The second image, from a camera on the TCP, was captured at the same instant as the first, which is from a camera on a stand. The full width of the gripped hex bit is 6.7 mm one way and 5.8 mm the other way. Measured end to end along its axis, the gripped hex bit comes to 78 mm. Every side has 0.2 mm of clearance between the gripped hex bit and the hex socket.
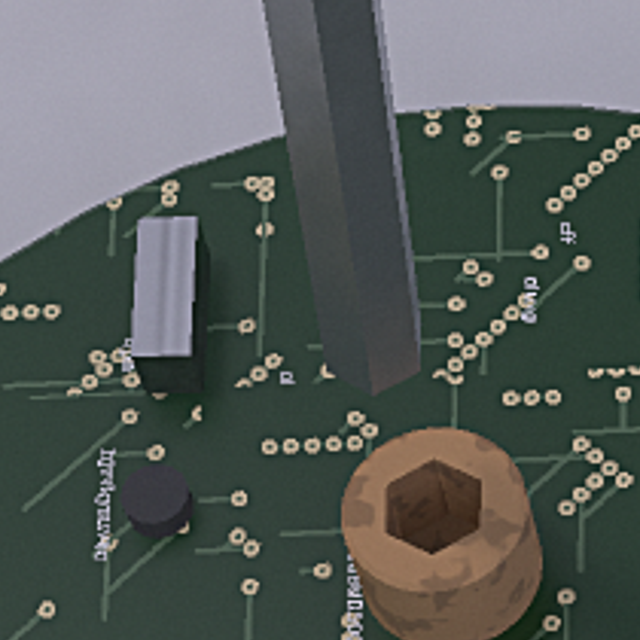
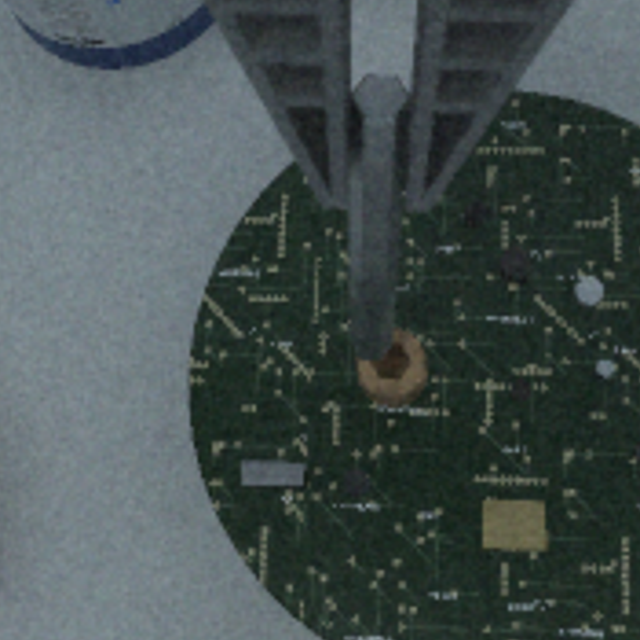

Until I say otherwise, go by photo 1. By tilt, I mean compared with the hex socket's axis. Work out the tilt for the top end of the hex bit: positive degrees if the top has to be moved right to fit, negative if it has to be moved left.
-4°
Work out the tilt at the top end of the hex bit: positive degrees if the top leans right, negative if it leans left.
+4°
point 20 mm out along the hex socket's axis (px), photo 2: (385, 331)
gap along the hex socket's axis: 17.1 mm
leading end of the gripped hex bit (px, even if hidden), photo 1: (374, 350)
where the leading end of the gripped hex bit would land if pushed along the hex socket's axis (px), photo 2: (377, 369)
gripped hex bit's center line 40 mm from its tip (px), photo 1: (327, 38)
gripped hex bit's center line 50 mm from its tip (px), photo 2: (376, 210)
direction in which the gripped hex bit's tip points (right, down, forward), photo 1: [-0.10, 0.41, 0.91]
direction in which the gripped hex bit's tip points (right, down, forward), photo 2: [0.00, 0.39, 0.92]
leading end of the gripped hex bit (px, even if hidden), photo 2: (371, 344)
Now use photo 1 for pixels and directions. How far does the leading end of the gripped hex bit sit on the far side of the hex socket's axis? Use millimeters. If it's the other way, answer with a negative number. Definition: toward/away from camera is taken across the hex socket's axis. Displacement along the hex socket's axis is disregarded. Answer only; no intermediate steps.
+2.6
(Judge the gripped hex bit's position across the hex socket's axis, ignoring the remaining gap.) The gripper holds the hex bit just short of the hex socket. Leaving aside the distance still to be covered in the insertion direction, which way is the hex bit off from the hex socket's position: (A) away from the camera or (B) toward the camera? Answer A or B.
A
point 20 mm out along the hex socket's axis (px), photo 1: (389, 359)
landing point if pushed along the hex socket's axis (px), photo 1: (412, 476)
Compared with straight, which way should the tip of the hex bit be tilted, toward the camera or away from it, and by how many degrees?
Toward the camera, 5°
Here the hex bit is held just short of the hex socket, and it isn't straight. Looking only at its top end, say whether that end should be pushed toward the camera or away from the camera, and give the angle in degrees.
Away from the camera, 5°
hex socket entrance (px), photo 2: (390, 361)
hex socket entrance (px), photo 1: (433, 506)
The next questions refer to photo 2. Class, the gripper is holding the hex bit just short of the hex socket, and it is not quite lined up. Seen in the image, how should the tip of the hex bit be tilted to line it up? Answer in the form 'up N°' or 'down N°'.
up 5°
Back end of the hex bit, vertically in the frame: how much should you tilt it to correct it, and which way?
5°, down
